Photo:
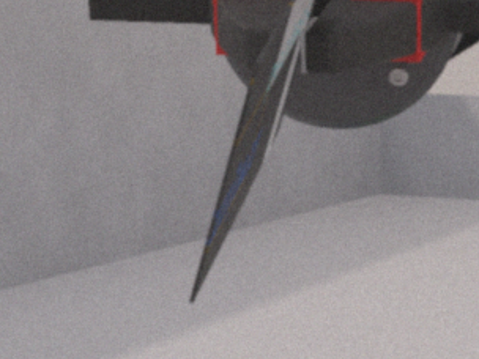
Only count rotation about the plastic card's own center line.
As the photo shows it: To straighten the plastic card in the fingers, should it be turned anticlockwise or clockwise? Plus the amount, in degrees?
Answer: 18.2 degrees anticlockwise
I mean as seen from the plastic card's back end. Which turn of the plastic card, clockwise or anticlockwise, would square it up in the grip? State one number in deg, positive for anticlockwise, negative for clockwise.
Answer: -18.2
